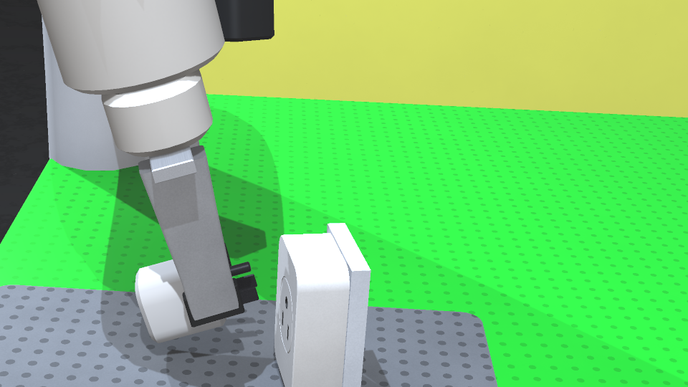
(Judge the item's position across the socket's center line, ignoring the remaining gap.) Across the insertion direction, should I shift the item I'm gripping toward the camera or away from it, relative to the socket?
I should shift it toward the camera.
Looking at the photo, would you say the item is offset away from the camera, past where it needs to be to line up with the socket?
Yes
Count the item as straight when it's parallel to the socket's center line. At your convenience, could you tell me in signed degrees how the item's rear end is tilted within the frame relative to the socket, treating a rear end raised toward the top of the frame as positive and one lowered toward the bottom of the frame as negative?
-12°
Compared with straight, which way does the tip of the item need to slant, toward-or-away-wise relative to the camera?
Away from the camera
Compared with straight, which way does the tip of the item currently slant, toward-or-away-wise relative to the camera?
Toward the camera
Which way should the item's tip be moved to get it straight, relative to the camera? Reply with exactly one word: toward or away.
away
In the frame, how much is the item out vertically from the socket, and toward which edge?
17 mm, toward the top edge
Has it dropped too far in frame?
No
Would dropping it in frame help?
Yes
